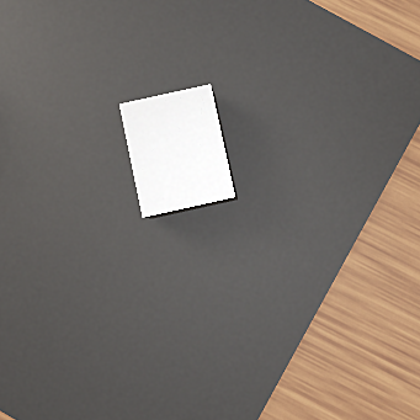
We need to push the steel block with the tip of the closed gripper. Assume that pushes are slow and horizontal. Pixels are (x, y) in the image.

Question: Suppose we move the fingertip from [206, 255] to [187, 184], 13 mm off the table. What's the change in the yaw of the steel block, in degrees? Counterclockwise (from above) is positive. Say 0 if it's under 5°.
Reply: 0
